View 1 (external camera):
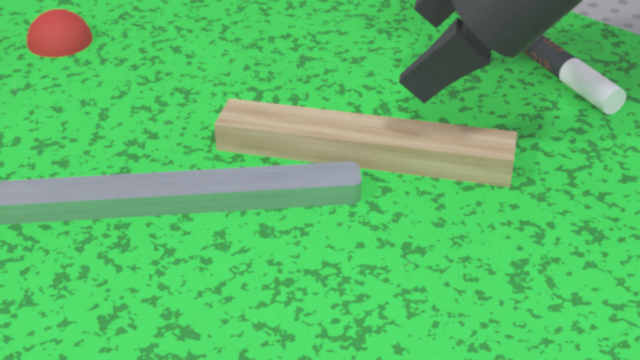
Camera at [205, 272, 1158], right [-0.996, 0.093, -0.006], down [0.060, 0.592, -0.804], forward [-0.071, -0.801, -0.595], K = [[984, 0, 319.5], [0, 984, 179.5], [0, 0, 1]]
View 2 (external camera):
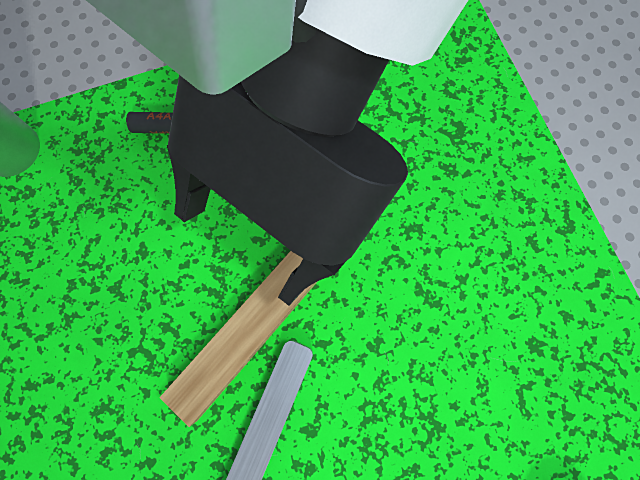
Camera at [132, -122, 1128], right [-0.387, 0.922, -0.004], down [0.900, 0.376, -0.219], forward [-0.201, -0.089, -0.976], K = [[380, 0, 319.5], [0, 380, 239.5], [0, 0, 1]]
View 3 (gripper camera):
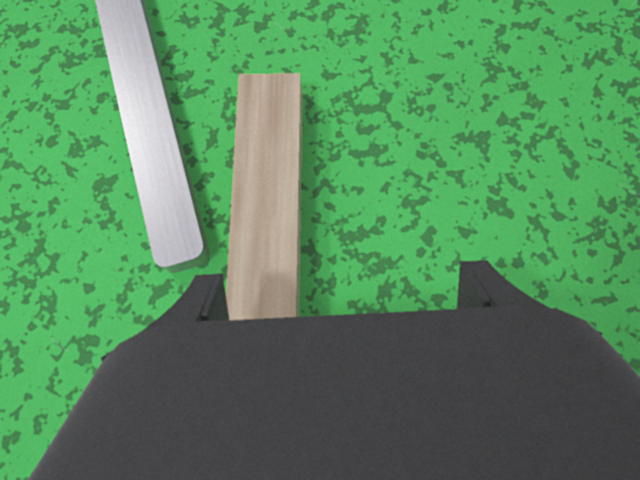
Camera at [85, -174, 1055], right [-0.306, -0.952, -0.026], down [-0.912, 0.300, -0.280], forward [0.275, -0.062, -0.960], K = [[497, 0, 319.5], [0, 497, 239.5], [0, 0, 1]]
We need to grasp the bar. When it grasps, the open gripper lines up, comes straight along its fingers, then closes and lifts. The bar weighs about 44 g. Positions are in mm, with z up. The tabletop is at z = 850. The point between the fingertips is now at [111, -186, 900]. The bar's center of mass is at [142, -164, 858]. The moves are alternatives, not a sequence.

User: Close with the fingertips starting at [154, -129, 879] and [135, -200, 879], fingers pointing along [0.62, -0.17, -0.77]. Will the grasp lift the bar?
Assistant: No

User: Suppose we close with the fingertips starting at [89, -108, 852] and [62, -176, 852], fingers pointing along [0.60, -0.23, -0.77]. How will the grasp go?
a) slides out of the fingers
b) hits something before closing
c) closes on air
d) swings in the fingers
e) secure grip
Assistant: b

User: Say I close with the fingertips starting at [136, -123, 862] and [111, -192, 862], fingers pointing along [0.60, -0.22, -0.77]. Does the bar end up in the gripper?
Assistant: Yes

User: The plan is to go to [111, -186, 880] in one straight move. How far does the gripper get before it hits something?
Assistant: All the way

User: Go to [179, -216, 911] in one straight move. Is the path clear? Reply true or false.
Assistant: true

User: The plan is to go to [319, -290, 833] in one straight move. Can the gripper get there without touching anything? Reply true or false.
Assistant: false

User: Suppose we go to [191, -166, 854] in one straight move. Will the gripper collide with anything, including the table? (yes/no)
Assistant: yes
